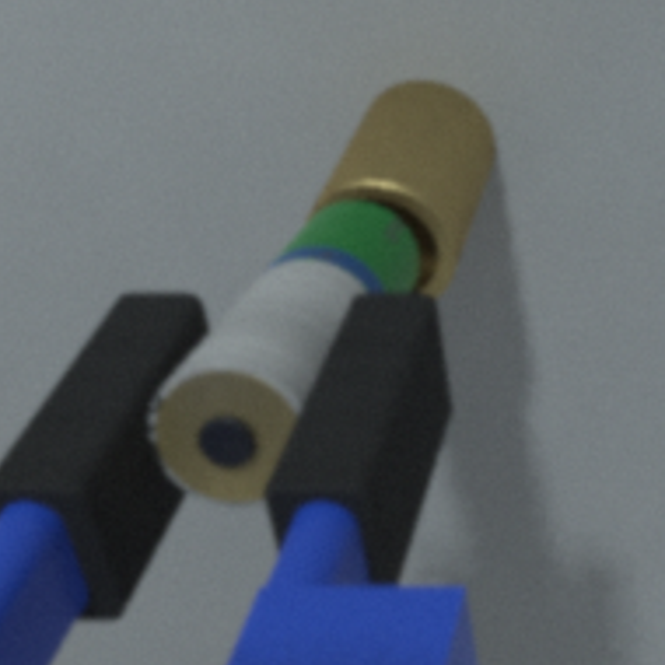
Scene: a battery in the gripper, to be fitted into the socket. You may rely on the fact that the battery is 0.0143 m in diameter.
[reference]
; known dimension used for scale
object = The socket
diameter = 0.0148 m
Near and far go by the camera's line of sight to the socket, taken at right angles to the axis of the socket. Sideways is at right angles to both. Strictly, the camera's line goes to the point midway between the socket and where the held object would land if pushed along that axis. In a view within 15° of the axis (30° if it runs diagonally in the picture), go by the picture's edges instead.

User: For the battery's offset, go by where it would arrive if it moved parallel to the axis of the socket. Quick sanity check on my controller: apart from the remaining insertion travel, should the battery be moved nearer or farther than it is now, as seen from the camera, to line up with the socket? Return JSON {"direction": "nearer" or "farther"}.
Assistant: {"direction": "farther"}
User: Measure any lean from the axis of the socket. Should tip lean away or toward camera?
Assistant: toward
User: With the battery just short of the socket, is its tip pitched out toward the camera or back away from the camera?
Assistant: Back away from the camera
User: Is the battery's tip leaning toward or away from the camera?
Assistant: It's leaning away from the camera.
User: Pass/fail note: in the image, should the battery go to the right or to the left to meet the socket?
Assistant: To the right
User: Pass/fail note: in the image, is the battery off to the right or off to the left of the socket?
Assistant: Off to the left
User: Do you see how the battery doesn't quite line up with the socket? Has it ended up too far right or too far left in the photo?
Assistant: It's ended up too far left.
